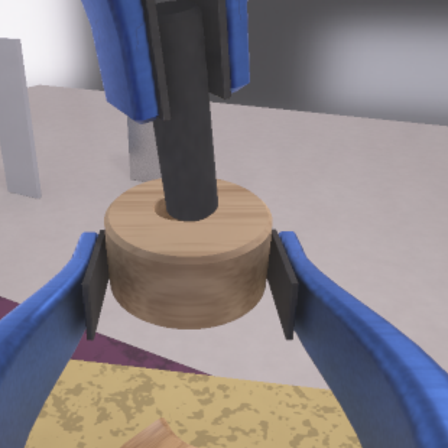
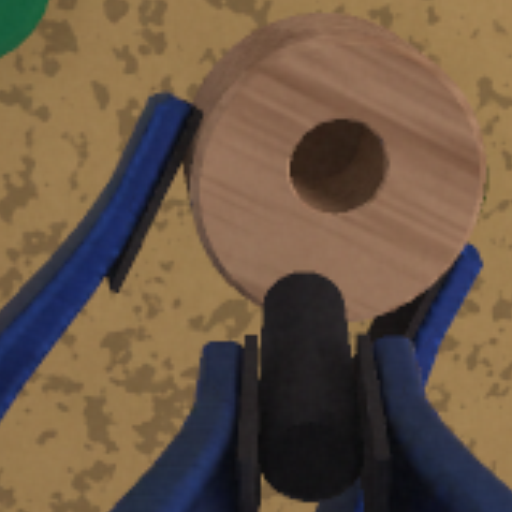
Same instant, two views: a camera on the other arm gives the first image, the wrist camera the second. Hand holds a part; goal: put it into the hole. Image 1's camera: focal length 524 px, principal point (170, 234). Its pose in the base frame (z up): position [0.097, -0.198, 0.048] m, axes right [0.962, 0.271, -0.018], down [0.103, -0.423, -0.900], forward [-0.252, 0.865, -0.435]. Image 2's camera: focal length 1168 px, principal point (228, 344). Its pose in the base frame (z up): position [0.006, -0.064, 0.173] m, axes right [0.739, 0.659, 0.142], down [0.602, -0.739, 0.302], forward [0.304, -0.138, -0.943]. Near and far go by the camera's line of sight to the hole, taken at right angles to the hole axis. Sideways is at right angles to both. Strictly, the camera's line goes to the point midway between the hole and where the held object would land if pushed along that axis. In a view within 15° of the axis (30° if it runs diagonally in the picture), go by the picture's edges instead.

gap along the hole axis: 10.8 mm
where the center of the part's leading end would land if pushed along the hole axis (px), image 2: (293, 283)
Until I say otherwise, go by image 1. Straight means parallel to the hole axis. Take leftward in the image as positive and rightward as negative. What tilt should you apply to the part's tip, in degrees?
6°
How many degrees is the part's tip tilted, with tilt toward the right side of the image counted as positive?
6°
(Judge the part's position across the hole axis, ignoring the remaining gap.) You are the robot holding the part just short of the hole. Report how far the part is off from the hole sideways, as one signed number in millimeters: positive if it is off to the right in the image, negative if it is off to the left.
+3.4 mm
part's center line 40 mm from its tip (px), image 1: (173, 52)
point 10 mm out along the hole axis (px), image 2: (349, 185)
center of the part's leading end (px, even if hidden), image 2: (303, 307)
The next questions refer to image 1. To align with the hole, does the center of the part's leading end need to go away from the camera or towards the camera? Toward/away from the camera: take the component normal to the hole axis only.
away
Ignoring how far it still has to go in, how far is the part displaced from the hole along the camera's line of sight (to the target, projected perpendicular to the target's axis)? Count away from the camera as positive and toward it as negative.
-20.7 mm
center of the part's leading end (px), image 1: (192, 209)
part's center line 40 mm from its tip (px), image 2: (309, 426)
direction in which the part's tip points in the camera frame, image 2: [0.04, -0.42, 0.91]
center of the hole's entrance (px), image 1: (180, 206)
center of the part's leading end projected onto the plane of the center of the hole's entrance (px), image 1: (192, 244)
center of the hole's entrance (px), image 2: (338, 167)
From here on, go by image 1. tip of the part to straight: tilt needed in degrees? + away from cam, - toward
-4°
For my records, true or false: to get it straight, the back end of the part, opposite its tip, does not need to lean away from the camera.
False
